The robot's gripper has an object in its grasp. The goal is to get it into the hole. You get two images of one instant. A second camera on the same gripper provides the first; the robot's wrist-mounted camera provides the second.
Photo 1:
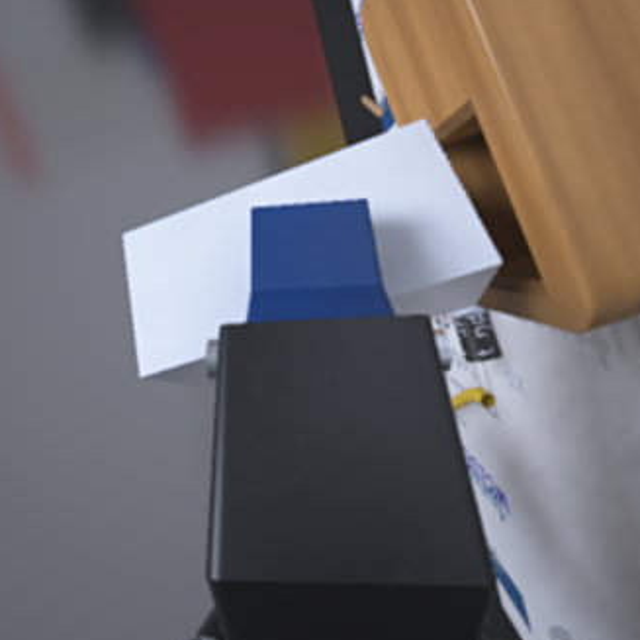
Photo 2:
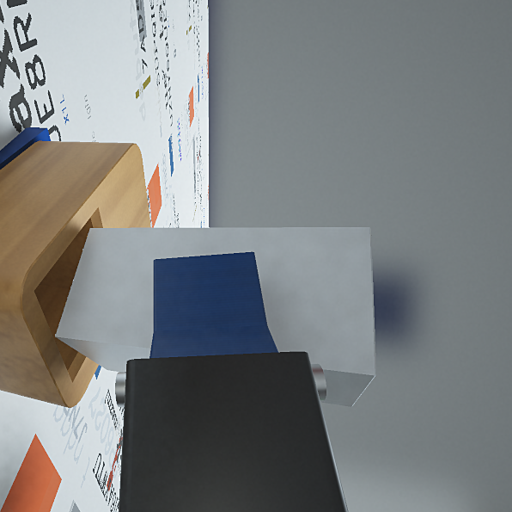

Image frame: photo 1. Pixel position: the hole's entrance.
x=467, y=207

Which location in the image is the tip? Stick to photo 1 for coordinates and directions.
x=452, y=218

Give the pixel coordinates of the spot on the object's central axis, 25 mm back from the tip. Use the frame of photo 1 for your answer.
x=330, y=260

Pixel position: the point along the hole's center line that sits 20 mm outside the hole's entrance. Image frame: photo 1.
x=370, y=241

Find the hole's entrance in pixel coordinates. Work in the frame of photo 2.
x=85, y=294

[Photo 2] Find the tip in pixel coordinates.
x=98, y=303

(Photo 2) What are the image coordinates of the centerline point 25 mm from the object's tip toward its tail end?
x=187, y=310

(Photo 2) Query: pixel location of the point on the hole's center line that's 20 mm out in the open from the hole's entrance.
x=155, y=305

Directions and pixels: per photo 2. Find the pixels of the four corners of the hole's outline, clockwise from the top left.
x=96, y=216, x=115, y=296, x=74, y=372, x=41, y=291

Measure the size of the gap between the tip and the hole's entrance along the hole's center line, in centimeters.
0.40 cm

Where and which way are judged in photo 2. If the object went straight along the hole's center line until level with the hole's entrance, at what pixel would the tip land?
x=85, y=301

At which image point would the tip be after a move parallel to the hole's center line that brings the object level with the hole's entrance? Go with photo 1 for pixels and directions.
x=472, y=211

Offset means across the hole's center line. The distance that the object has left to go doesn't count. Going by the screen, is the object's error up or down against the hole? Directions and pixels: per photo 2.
The error is down on the screen.

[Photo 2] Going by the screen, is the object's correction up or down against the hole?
The correction is up on the screen.

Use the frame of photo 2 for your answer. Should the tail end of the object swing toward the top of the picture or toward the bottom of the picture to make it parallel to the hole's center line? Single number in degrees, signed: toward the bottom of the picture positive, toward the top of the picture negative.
+4

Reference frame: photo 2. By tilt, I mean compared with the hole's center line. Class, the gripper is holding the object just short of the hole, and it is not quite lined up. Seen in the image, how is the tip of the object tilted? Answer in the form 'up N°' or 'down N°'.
down 4°

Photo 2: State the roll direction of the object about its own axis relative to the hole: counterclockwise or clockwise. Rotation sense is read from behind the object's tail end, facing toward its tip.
counterclockwise

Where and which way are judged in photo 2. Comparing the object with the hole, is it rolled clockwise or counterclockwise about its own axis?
counterclockwise

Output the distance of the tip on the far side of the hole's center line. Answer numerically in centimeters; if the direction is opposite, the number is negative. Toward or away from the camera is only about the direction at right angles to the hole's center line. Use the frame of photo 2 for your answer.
+0.06

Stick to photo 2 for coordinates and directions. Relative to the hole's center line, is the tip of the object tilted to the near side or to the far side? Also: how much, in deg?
far side, 5°

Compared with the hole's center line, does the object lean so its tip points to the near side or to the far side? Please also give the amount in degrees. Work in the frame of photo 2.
far side, 5°
